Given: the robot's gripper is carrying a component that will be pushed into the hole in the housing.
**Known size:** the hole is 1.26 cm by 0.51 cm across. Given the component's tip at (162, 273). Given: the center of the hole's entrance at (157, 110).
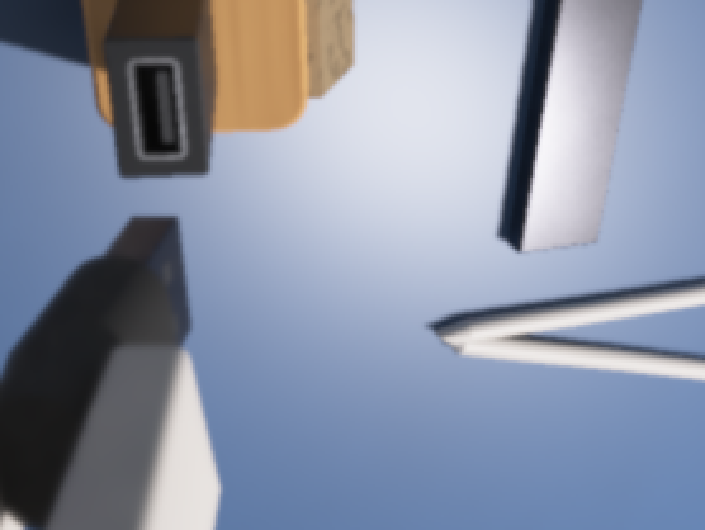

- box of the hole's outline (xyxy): [131, 62, 182, 156]
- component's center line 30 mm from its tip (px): (50, 451)
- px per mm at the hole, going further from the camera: 7.3
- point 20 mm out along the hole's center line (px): (144, 175)
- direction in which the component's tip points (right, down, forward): [0.00, -0.39, 0.92]
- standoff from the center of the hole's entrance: 44.7 mm
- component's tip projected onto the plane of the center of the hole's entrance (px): (187, 101)
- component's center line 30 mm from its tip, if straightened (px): (134, 472)
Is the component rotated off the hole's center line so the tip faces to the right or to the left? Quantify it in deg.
right, 11 degrees
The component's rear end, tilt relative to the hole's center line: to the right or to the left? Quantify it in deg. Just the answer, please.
left, 11 degrees
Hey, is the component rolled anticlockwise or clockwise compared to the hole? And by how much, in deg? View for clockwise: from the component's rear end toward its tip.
anticlockwise, 2 degrees
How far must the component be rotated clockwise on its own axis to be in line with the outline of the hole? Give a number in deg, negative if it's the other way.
2
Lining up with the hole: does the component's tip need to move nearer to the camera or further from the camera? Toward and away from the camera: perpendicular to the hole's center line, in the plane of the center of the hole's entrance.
further
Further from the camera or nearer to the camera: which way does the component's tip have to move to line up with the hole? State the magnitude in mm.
further, 1.8 mm
